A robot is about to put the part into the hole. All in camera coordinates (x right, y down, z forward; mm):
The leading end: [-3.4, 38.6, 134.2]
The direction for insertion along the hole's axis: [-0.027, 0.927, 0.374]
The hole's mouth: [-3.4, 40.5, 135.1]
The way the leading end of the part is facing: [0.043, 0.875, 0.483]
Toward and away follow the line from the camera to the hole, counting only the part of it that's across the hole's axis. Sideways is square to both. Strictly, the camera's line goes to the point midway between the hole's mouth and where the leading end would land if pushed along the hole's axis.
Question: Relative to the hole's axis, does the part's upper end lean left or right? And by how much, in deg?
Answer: Left, 4 degrees

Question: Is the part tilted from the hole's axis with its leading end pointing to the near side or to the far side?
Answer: Far side

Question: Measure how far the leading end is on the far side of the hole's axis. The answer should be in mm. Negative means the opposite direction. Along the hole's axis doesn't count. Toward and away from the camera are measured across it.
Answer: -0.2
